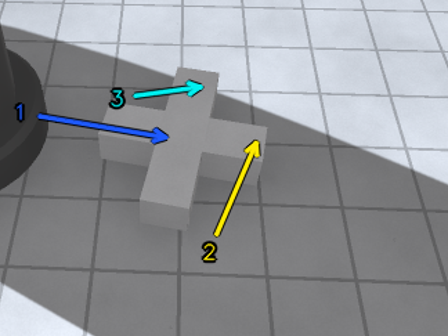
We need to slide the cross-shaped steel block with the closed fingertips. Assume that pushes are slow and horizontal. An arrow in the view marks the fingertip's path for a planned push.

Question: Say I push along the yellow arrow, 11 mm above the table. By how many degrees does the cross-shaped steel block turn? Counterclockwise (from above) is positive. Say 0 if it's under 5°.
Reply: 29
